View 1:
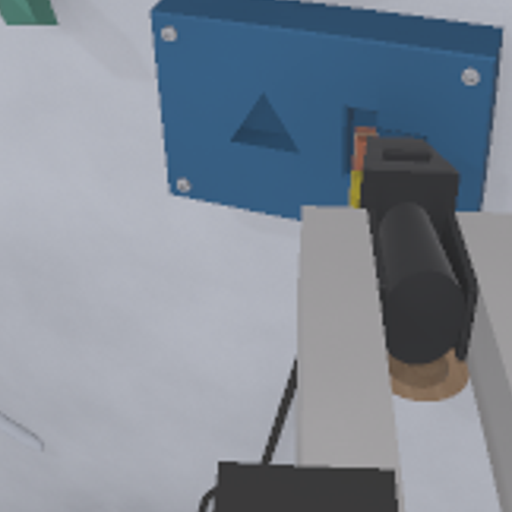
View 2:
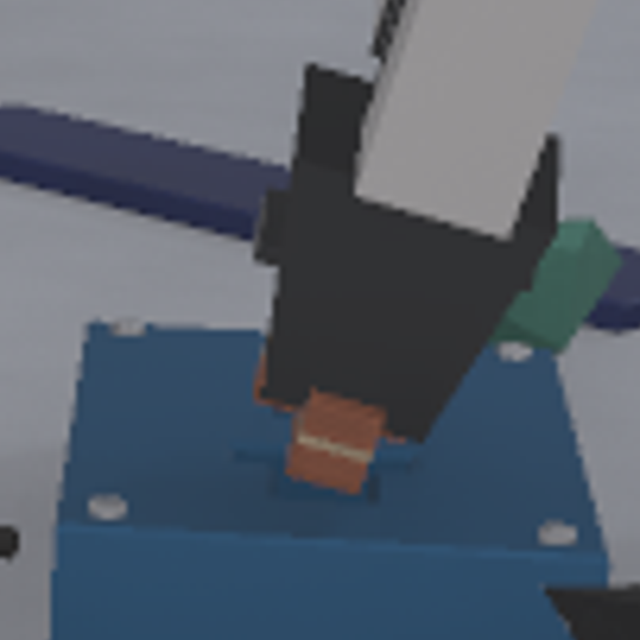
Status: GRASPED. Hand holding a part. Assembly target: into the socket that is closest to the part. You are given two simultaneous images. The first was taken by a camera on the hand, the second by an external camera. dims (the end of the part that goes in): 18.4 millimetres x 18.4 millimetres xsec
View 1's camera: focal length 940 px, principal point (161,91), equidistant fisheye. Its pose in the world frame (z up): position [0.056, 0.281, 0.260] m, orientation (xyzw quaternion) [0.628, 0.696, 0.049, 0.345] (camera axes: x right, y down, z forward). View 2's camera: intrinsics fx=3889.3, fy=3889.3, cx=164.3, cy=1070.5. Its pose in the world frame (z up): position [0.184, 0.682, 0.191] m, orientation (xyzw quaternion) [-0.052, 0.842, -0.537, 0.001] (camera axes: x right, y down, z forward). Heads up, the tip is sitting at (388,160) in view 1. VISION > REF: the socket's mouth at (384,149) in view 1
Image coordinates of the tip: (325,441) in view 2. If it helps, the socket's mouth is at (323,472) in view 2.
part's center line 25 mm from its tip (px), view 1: (398,204)
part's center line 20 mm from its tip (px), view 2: (377,294)
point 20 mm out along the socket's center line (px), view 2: (336,299)
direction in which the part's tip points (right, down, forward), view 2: [-0.26, 0.70, 0.67]
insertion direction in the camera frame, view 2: [-0.05, 0.90, 0.42]
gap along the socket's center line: 4 mm
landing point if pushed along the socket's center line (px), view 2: (323,478)
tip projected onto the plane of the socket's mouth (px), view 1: (392,151)
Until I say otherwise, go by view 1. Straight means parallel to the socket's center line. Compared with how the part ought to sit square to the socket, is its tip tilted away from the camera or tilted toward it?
Away from the camera
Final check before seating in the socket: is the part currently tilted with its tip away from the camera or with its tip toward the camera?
It is tilted with its tip 17.2° away from the camera.
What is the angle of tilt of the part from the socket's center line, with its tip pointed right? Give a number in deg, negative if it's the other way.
-13.5
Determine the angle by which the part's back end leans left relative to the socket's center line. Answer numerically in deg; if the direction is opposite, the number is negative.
-13.5
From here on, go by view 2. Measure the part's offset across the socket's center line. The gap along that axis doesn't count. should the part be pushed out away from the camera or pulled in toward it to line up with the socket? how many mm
pushed out away from the camera, 2 mm
